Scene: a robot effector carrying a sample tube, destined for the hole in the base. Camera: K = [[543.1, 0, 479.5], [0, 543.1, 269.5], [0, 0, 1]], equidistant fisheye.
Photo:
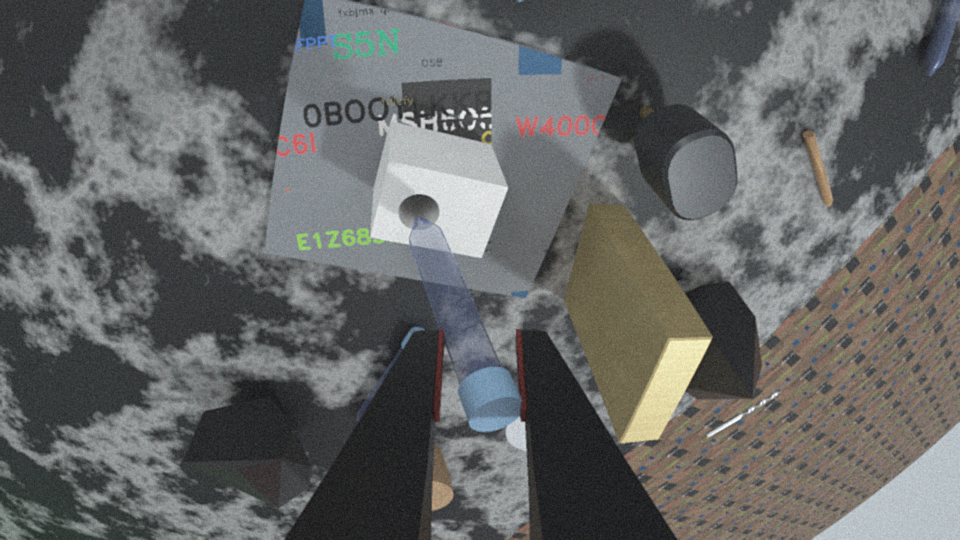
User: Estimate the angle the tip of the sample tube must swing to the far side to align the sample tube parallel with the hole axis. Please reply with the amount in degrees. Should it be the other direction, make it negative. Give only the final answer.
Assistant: 6

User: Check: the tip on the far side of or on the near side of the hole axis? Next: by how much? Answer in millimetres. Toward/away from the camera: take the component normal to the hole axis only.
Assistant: 0.0 mm
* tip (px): (419, 219)
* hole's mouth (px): (418, 212)
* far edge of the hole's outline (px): (420, 230)
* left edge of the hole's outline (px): (398, 214)
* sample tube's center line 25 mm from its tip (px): (441, 276)
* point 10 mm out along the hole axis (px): (420, 230)
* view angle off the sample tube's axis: 37°
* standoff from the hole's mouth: 4.2 mm
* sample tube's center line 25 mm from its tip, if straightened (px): (423, 271)
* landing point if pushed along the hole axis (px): (418, 212)
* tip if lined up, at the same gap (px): (419, 219)
